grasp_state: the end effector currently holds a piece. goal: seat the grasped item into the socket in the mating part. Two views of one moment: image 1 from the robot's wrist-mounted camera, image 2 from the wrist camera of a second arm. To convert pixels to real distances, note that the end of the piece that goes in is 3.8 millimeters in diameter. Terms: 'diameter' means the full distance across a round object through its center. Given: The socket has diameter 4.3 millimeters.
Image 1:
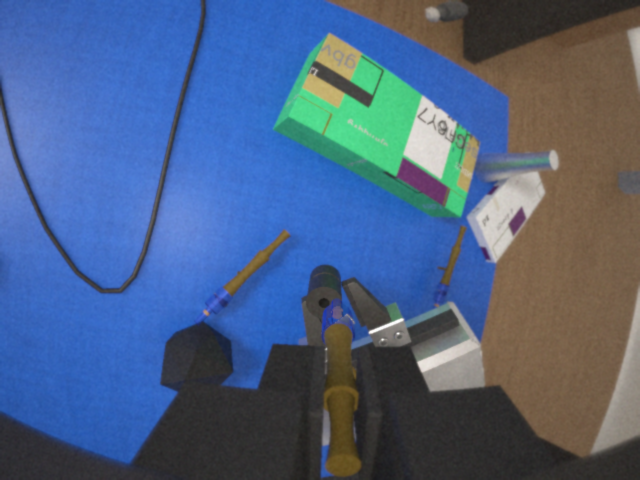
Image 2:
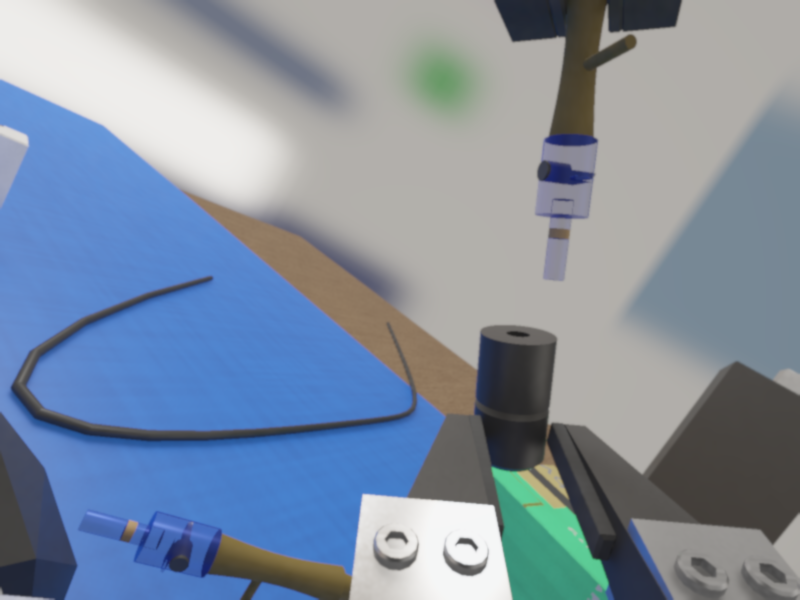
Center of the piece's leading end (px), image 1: (336, 303)
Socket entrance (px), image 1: (324, 303)
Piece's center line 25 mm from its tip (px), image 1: (338, 335)
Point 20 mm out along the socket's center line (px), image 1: (322, 330)
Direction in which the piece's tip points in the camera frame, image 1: [0.03, -0.17, 0.98]
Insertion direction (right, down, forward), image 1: [0.04, -0.27, 0.96]
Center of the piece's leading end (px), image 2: (553, 279)
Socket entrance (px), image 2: (518, 334)
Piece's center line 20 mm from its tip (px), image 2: (566, 171)
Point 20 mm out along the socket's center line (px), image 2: (528, 225)
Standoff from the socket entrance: 0.0100 m
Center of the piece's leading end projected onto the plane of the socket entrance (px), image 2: (548, 331)
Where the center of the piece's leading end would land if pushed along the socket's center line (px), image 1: (336, 290)
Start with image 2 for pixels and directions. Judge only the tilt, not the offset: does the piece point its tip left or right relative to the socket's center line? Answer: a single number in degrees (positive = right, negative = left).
-1.1
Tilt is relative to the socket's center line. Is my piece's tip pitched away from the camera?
No.
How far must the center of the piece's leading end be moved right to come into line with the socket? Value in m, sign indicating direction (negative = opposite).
-0.0054
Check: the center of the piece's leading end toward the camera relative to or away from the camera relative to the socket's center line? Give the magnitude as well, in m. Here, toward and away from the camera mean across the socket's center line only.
0.0047 m away
